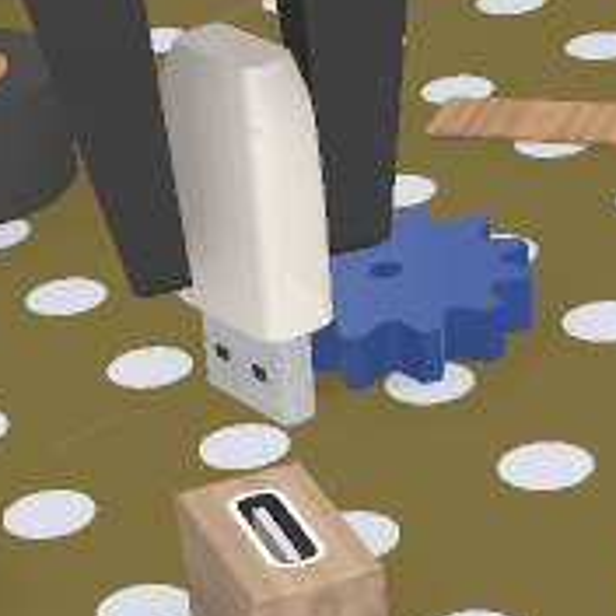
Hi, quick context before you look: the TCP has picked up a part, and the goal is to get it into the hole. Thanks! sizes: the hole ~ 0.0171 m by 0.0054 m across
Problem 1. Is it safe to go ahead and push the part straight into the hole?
No. Twist the part 16° clockwise, as seen from its tail end. Then guide it straight in.

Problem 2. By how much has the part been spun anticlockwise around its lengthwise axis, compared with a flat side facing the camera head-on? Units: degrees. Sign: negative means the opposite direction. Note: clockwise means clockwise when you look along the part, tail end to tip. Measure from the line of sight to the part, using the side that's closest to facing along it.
34

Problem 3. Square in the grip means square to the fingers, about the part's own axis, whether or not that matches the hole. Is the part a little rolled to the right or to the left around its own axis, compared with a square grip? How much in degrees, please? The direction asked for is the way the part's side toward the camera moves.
27° right
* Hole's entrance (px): (276, 527)
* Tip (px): (261, 398)
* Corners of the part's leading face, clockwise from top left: (204, 381), (236, 367), (320, 415), (287, 429)
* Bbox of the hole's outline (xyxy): [231, 490, 322, 566]
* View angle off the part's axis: 63°
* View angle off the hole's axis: 60°
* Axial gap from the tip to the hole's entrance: 17.3 mm
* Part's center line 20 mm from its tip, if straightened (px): (245, 232)
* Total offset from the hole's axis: 0.3 mm
